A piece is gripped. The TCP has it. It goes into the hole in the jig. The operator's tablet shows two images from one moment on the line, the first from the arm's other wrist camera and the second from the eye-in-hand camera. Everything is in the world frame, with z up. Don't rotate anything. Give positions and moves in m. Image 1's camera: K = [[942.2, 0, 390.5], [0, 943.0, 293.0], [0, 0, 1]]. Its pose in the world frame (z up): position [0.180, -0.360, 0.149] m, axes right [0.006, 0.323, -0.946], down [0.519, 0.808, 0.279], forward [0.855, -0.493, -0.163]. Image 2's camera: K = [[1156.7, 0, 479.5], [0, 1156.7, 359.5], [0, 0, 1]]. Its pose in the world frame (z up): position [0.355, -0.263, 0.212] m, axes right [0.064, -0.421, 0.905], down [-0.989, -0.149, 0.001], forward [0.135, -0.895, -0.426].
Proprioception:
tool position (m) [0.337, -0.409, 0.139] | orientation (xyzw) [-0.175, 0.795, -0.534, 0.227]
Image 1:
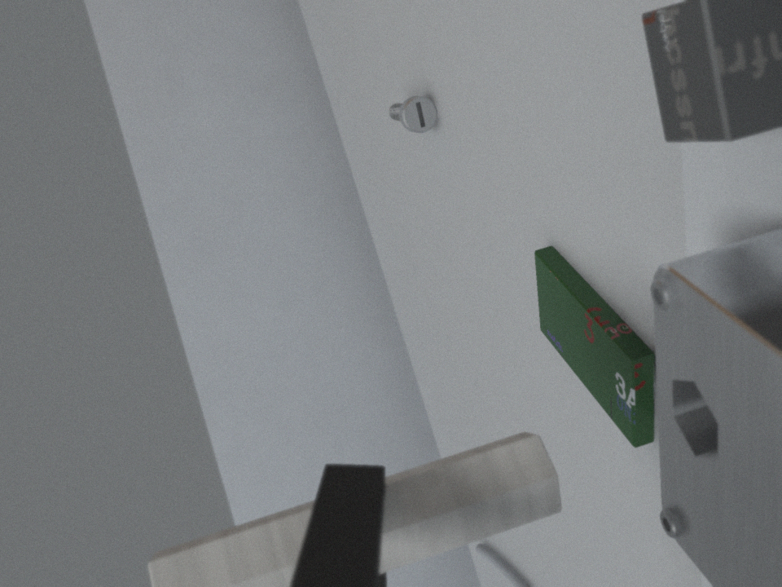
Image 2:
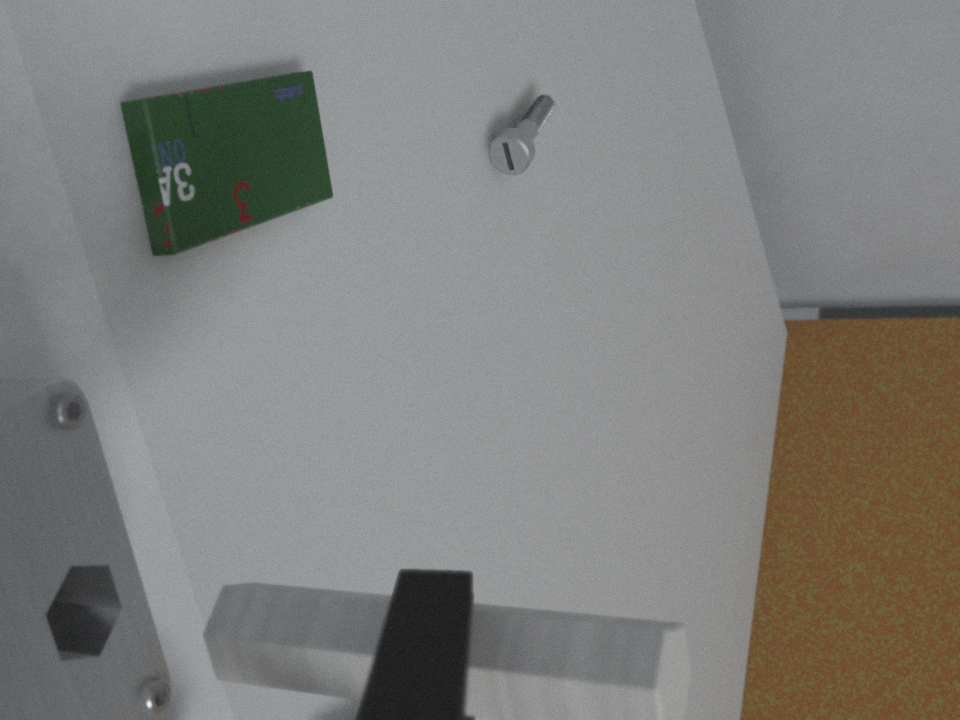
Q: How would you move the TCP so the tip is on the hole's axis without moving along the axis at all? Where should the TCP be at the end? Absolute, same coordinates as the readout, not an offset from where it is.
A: [0.337, -0.409, 0.139]
